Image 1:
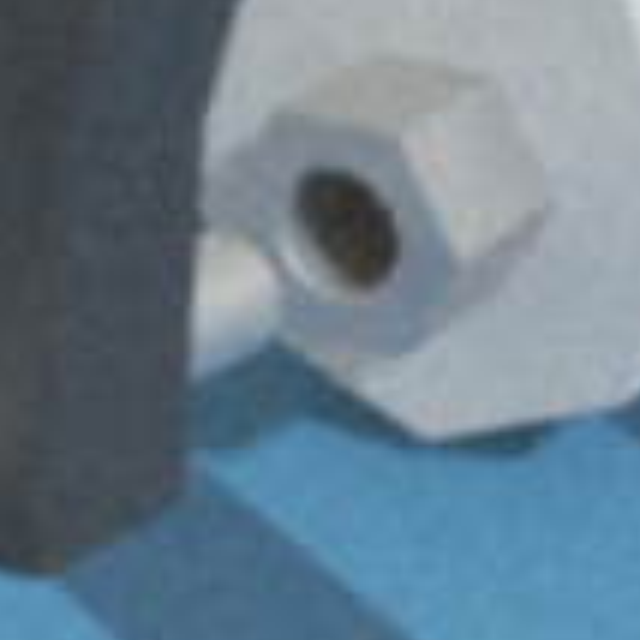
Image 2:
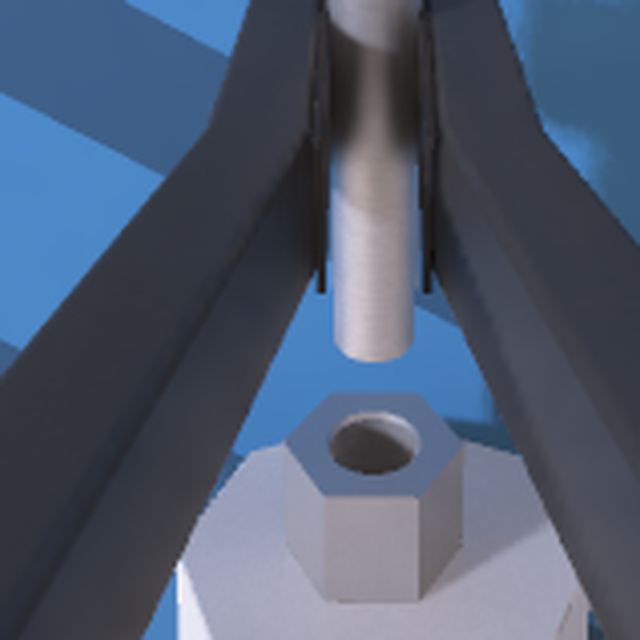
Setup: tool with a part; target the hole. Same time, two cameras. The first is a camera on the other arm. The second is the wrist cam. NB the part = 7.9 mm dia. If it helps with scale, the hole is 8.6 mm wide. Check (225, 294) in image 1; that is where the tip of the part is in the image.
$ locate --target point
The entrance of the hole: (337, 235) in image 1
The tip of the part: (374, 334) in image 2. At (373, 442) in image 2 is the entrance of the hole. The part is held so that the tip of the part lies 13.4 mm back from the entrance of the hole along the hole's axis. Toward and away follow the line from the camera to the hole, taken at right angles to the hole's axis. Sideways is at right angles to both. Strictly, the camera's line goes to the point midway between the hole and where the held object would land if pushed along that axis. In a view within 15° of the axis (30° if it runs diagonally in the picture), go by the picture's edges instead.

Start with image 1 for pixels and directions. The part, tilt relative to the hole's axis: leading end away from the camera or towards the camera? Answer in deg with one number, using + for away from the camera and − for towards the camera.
3
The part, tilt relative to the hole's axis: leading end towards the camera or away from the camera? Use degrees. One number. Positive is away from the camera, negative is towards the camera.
3
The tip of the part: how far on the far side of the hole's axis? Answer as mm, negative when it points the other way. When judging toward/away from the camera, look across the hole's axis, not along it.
0
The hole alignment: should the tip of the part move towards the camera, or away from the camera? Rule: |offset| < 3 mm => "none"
none
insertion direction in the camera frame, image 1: [0.38, -0.43, 0.82]
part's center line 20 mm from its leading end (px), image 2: (374, 161)
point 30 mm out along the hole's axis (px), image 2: (373, 181)
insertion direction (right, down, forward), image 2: [0.00, 0.93, 0.36]
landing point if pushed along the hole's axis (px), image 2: (374, 446)
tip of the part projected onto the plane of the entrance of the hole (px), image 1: (336, 225)
